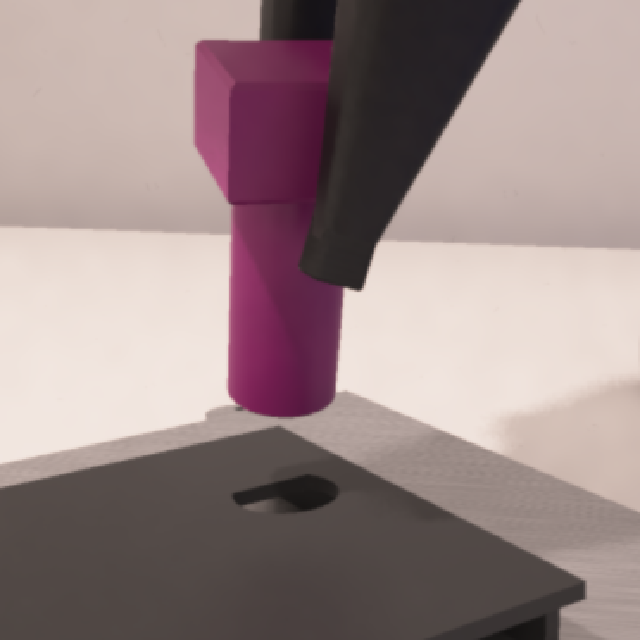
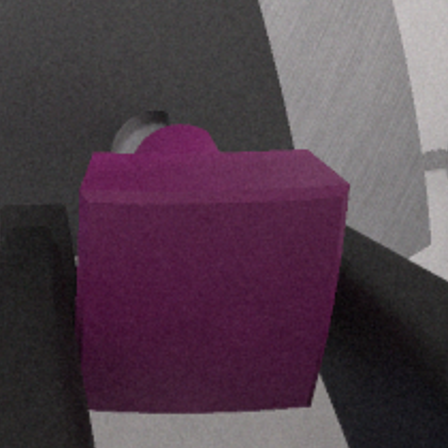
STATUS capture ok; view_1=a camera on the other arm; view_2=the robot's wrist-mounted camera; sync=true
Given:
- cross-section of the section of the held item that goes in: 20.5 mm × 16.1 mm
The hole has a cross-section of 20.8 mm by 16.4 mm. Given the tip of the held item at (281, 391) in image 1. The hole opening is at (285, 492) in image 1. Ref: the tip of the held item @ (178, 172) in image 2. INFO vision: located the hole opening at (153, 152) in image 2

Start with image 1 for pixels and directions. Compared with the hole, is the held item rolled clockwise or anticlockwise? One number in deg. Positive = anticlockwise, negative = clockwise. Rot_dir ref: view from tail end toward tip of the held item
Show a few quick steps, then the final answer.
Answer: Across its tip, its midline runs from (230, 395) to (331, 387)
Matched to the hole, that would run from (235, 402) to (325, 380)
So it's rolled about 16° clockwise
So: -16
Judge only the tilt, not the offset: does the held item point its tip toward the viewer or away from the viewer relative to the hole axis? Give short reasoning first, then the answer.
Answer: If it were straight, the held item would be seen about 73° from end-on
It's seen about 60° from end-on
Its tail end leans 73 - 60 = 13° toward the viewer, so its tip points away from the viewer
So: Away
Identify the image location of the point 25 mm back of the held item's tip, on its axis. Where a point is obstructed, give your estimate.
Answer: (288, 268)
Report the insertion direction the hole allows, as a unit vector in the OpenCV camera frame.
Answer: [0.03, 0.95, 0.31]
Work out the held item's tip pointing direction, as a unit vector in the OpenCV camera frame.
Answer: [-0.07, 0.86, 0.51]
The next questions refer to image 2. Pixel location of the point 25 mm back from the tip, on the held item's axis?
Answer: (187, 211)
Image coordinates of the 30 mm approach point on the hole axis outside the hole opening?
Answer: (193, 183)
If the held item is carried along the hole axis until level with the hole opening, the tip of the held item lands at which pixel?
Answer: (153, 153)
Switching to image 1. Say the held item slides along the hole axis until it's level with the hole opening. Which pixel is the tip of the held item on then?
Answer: (285, 492)
